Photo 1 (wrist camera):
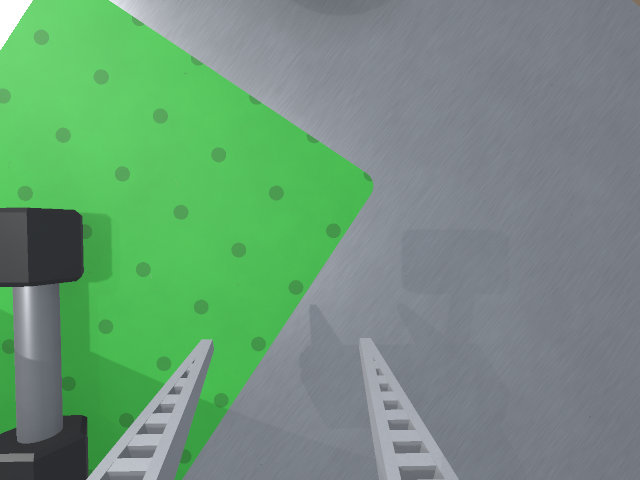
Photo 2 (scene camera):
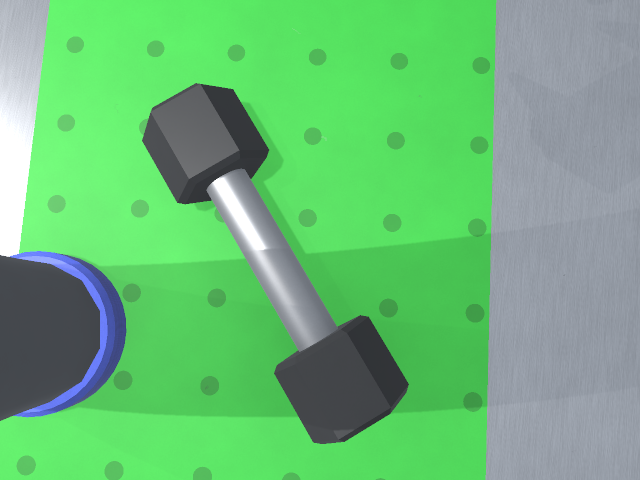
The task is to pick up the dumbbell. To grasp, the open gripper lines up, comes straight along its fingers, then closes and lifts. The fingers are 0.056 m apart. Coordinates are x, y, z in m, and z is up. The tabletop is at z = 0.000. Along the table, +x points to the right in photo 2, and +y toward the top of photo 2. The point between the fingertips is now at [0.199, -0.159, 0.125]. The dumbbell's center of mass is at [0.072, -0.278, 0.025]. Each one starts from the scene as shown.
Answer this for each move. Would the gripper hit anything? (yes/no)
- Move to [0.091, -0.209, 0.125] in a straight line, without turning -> no
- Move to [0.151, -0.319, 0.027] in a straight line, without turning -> yes
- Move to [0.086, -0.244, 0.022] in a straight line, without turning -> yes
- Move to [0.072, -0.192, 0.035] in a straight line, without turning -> yes
